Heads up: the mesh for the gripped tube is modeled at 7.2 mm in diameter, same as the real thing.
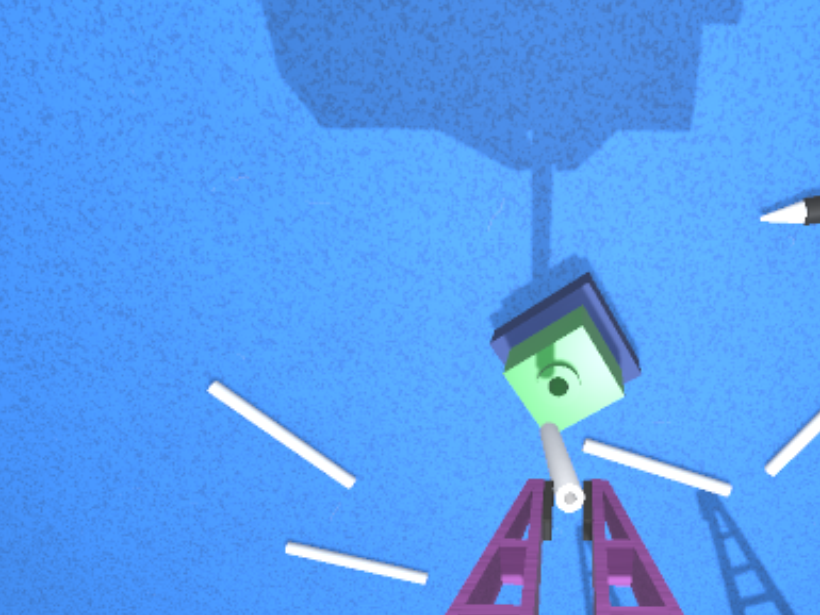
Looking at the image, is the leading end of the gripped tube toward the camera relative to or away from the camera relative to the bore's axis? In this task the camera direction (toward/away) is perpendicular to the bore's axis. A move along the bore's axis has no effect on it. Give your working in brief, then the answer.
Leading end at (549, 431), bore at (558, 386)
Gap along the axis ≈ 33.3 mm
Pushed straight in, it lands at (553, 396)
Its miss has a component of 9.8 px away from the camera
Scale that way ≈ 2.25 px/mm
Offset = 9.8 / 2.25 = 4.4 mm
Answer: away
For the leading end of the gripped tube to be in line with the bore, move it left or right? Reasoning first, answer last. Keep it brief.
Leading end at (549, 431), bore at (558, 386)
Gap along the axis ≈ 33.3 mm
Pushed straight in, it lands at (553, 396)
Its miss has a component of 4.0 px left
Scale that way ≈ 2.41 px/mm
Offset = 4.0 / 2.41 = 1.7 mm
Answer: right
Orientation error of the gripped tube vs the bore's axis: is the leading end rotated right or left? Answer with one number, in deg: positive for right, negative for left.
-5
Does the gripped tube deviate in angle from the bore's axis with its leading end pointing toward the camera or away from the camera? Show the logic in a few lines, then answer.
Leading end at (549, 431)
50 mm back along its center line: (559, 464)
If it were straight, that would be at (541, 504)
The difference has a component of 38.1 px toward the camera
At about 2.83 px/mm, that's 38.1 / 2.83 = 13.5 mm
Its tail end leans asin(13.5 / 50) = 16° that way, so its leading end points away from the camera
Answer: away
